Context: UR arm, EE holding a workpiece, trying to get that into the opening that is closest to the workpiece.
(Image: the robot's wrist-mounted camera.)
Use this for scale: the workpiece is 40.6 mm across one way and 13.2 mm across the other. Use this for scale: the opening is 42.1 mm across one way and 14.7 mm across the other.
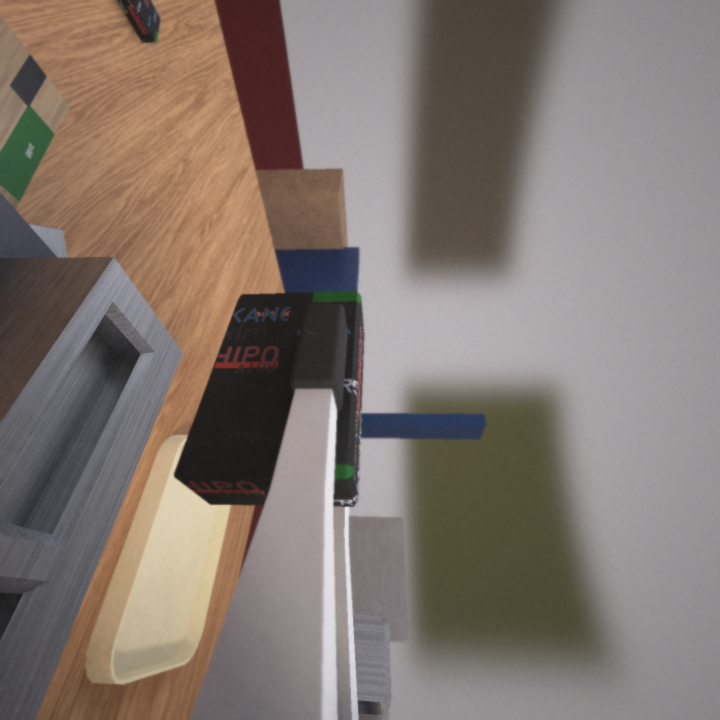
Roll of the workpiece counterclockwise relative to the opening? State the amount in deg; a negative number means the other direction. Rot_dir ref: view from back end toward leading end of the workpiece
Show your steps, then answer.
Across its leading end, its midline runs from [190, 486] to [246, 318]
Matched to the opening, that would run from [192, 488] to [244, 316]
So it's rolled about 3° clockwise
Answer: -3
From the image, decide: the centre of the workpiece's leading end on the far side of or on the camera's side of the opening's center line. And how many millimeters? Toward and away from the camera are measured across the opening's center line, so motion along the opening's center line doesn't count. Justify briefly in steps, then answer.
Leading end at [223, 388], opening at [90, 414]
Gap along the axis ≈ 27.9 mm
Pushed straight in, it lands at [87, 387]
Its miss has a component of 6.1 px towards the camera
Scale that way ≈ 3.96 px/mm
Offset = 6.1 / 3.96 = 1.5 mm
Answer: camera's side, 1.5 mm
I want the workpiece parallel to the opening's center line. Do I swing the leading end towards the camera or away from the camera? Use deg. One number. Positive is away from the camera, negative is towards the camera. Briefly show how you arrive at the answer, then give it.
If it were straight, the workpiece would be seen about 66° from end-on
It's seen about 65° from end-on
Its back end leans 66 - 65 = 1° towards the camera, so its leading end points away from the camera
Answer: -1
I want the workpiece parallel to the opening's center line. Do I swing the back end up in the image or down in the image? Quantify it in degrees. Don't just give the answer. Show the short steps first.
Leading end at [223, 388]
20 mm back along its center line: [322, 387]
If it were straight, that would be at [323, 388]
The difference has a component of 1.5 px up in the image
At about 5.14 px/mm, that's 1.5 / 5.14 = 0.3 mm
Its back end leans asin(0.3 / 20) = 1° that way, so its leading end points down in the image
Answer: down, 1°
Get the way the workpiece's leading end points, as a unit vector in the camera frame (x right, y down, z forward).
[-1.00, 0.02, 0.07]
